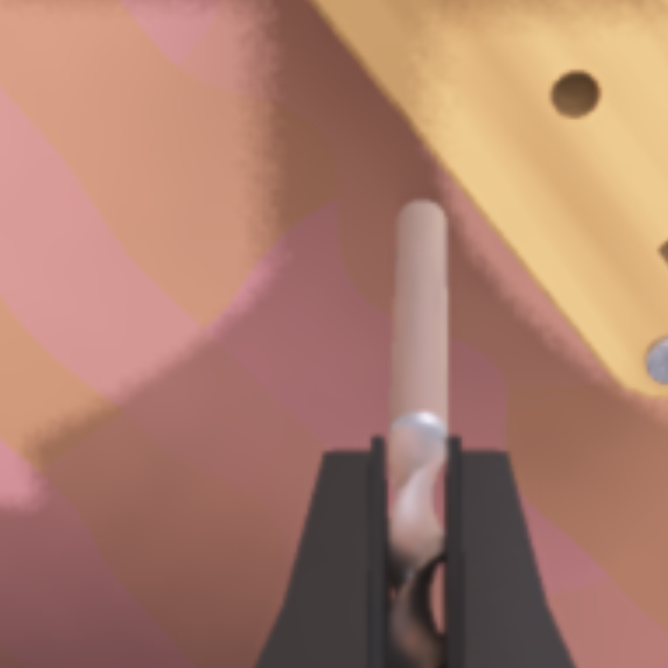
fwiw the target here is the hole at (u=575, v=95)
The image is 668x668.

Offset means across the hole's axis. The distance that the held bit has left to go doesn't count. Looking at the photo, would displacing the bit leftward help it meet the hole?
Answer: No

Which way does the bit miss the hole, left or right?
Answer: left

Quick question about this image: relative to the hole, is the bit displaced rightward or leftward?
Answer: It's displaced leftward.

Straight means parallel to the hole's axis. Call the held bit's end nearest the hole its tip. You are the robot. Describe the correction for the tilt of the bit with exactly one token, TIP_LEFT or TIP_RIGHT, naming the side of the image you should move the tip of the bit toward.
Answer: TIP_LEFT

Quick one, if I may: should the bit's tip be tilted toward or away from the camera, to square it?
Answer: Away

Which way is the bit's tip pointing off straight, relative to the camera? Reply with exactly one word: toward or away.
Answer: toward
